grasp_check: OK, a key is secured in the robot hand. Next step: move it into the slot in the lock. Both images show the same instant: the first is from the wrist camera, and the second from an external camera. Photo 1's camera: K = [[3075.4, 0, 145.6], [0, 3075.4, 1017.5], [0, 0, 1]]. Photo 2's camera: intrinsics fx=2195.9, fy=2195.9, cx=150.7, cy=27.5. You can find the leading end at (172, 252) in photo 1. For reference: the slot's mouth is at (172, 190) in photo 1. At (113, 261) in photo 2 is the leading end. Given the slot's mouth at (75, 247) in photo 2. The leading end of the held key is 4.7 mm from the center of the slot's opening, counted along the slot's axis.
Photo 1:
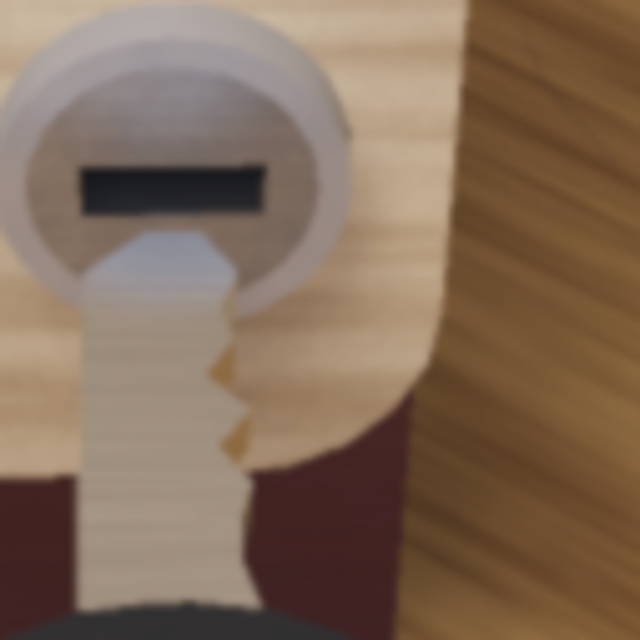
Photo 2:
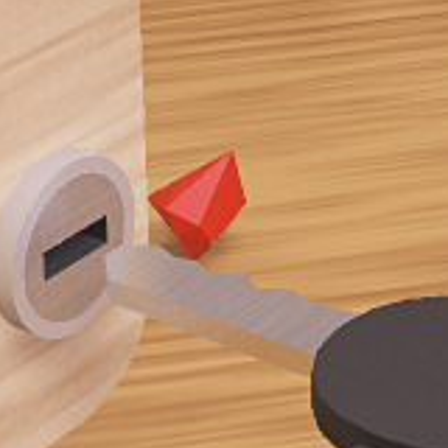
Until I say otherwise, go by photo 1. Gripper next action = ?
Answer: It's lined up and straight, so slide it straight in.
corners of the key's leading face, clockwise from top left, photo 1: (145, 232), (199, 231), (199, 271), (146, 272)
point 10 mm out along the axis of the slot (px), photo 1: (173, 324)
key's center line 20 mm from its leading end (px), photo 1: (175, 542)
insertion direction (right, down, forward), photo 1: [0.00, -0.81, 0.59]
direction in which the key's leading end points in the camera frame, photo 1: [0.00, -0.81, 0.59]
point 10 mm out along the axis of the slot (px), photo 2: (158, 278)
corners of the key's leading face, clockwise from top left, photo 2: (104, 255), (122, 244), (123, 267), (105, 279)
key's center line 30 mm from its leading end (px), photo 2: (385, 361)
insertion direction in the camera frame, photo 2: [-0.78, -0.22, 0.58]
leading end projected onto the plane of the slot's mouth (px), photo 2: (75, 247)
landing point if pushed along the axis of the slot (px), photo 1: (172, 190)

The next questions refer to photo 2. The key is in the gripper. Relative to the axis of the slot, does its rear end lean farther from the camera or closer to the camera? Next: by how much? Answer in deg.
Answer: 0°
